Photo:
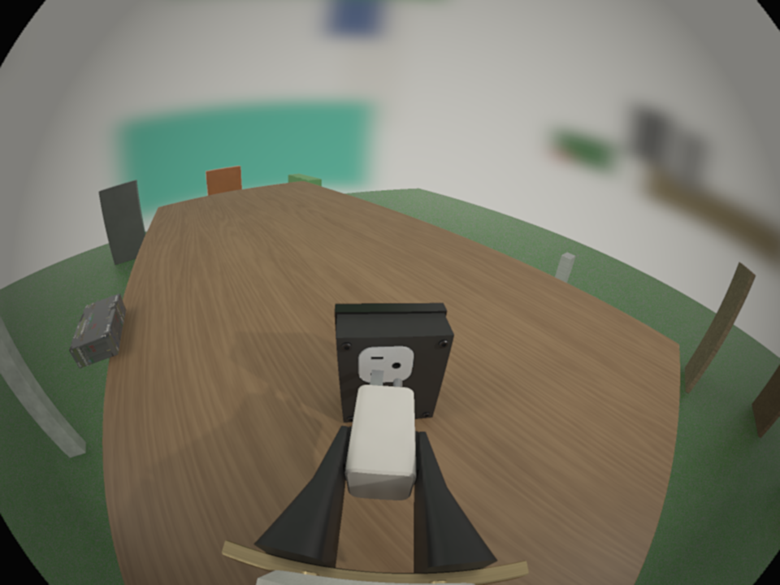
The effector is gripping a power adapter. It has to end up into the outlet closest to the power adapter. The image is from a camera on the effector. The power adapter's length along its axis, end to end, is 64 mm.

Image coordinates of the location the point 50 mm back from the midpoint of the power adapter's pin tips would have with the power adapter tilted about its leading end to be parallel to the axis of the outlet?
[399, 462]
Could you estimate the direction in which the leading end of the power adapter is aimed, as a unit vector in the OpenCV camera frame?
[0.01, -0.45, 0.90]
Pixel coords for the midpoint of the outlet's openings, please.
[386, 366]
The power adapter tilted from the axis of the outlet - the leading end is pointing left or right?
right
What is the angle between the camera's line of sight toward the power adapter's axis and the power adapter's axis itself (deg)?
44.6 degrees
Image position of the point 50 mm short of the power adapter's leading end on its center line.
[381, 459]
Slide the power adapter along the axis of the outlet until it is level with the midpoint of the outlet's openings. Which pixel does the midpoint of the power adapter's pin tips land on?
[385, 369]
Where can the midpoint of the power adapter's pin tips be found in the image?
[386, 379]
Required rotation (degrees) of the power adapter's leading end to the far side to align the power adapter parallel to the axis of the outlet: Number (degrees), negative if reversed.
-4.5
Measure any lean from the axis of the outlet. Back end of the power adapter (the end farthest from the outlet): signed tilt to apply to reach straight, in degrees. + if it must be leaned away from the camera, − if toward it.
4.5°
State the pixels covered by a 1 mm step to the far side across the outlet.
1.2
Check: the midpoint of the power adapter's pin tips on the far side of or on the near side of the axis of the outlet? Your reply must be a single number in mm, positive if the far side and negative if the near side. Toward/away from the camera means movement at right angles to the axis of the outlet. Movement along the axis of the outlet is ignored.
2.6
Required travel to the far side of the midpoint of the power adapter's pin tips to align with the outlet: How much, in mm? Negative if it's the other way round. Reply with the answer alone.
-2.6
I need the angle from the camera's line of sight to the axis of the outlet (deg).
45.6 degrees
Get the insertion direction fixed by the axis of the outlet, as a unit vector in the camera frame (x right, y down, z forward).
[-0.14, -0.50, 0.85]
